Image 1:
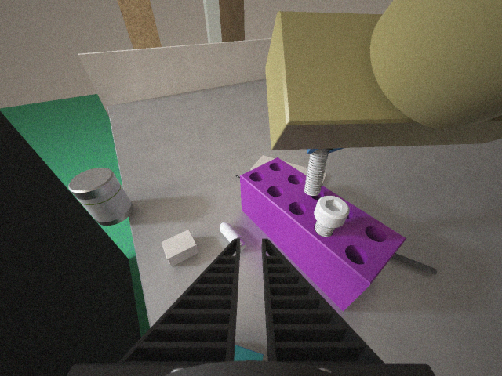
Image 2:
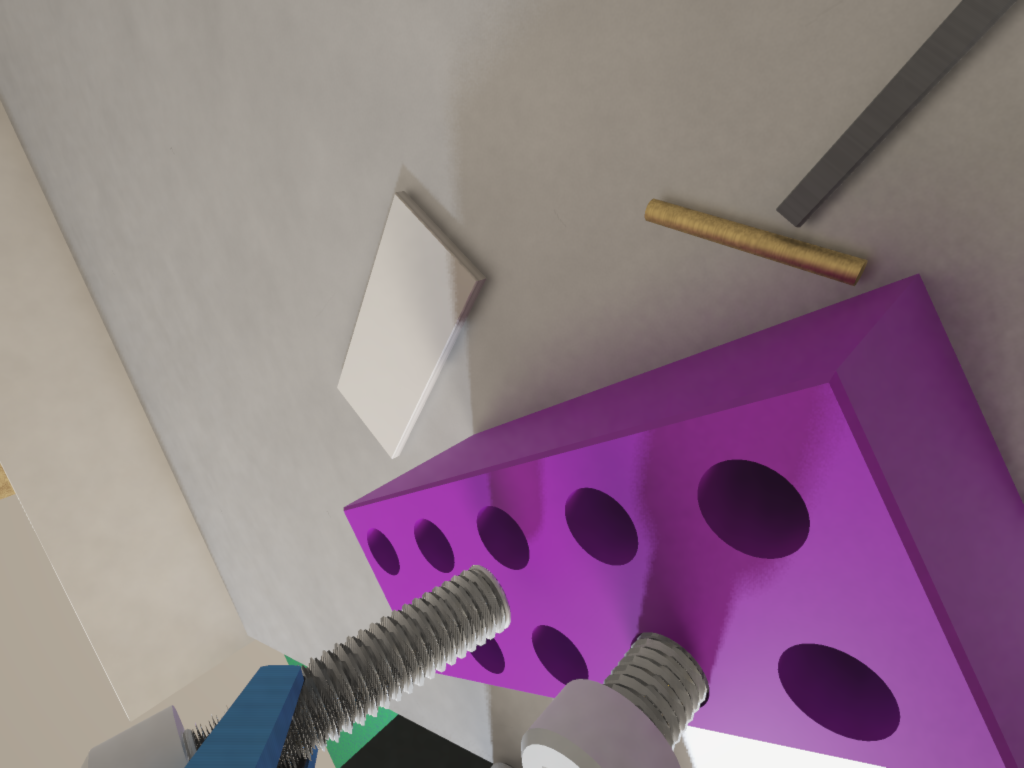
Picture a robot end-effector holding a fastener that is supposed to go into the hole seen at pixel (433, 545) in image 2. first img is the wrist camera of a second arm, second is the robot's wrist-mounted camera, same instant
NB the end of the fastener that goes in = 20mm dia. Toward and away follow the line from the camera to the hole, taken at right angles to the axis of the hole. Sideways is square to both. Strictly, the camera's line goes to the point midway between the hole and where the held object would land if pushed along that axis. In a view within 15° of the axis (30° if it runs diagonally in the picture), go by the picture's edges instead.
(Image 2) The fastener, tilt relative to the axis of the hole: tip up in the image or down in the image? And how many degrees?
down, 8°

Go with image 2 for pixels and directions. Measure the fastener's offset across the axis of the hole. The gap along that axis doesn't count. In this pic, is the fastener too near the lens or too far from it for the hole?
Too near

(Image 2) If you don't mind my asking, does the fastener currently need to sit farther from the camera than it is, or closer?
farther

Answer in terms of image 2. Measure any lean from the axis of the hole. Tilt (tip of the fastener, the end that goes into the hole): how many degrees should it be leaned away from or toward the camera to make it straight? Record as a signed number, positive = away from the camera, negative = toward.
6°

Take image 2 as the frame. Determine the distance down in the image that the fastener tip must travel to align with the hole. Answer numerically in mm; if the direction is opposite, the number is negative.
-23

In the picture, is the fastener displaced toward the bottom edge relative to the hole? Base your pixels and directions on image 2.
Yes
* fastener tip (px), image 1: (312, 191)
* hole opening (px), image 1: (295, 179)
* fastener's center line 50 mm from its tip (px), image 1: (318, 155)
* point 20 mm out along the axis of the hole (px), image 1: (297, 168)
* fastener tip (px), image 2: (491, 595)
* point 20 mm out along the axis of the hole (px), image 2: (387, 578)
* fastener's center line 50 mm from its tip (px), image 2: (322, 699)
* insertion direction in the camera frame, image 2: [0.66, -0.33, 0.67]
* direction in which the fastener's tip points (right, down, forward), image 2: [0.78, -0.28, 0.56]
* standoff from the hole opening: 11 mm
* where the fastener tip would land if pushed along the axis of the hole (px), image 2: (515, 574)
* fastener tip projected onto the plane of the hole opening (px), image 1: (310, 197)

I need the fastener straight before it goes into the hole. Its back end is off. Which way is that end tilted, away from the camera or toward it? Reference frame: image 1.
Away from the camera.

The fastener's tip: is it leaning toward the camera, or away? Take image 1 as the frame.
toward
